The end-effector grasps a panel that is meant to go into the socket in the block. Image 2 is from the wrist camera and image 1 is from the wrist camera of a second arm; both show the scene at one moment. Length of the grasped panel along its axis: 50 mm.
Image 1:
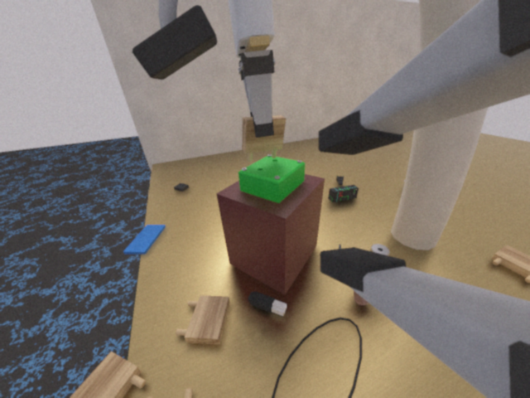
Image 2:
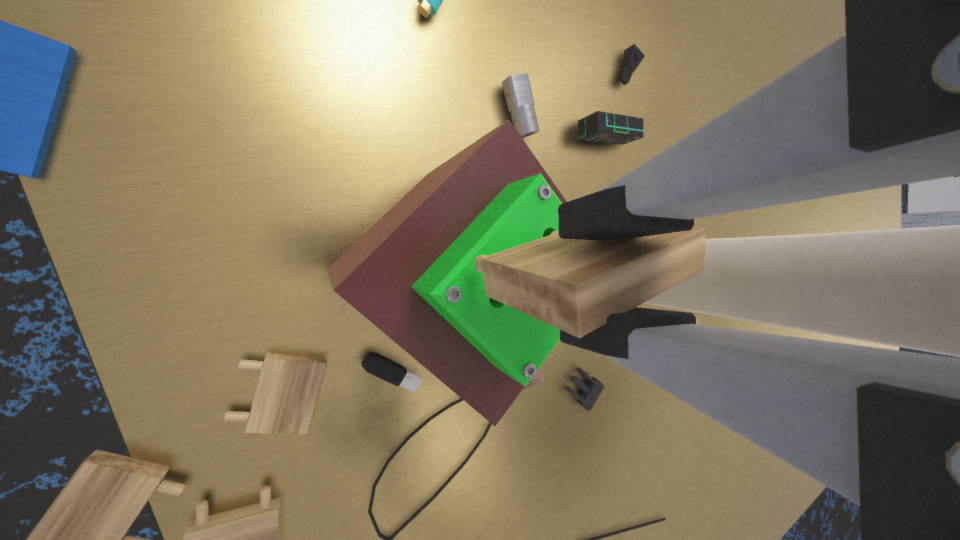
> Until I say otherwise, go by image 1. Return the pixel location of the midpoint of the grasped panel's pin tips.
(261, 159)

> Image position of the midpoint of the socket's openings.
(267, 164)

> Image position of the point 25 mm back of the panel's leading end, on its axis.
(263, 139)

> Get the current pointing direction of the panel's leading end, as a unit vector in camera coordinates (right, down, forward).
[-0.08, 0.80, 0.60]

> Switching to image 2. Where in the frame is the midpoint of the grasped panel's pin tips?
(519, 249)

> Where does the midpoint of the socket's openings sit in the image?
(525, 266)

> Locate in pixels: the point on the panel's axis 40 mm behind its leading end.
(615, 269)

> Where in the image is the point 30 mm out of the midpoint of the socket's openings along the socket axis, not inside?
(581, 271)

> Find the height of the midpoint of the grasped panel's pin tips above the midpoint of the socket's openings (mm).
5.4 mm

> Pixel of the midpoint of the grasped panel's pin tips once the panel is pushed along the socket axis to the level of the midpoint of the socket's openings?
(511, 249)

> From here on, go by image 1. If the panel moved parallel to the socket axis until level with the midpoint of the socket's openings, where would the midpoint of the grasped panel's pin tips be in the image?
(262, 163)

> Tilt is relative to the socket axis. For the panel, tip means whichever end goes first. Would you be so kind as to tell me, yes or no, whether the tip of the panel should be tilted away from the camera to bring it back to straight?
No

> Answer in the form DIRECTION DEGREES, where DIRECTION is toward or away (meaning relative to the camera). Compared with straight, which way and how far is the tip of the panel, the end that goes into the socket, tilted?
away 6

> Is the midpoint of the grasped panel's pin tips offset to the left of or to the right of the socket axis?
Left

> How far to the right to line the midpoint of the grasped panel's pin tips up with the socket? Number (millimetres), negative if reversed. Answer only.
7.0

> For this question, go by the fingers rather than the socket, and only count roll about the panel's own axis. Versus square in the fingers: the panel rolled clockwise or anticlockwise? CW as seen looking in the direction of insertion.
Anticlockwise

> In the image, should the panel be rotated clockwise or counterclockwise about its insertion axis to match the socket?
counterclockwise

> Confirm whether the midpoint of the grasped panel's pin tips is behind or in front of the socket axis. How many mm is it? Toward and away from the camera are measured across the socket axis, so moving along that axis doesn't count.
Behind, 5.3 mm

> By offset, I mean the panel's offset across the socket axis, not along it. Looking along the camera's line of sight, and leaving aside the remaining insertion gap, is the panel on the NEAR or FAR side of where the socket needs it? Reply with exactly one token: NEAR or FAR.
FAR

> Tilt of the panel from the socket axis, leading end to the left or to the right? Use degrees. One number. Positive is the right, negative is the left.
-6

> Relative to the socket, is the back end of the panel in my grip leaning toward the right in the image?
Yes

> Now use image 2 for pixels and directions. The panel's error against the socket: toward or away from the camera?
Toward

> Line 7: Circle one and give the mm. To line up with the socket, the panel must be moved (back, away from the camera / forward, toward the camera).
Back, away from the camera, 6.4 mm

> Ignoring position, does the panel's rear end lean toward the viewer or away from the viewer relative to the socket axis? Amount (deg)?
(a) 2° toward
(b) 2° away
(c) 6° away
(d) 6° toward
c

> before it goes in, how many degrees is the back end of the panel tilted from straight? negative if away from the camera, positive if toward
-6°
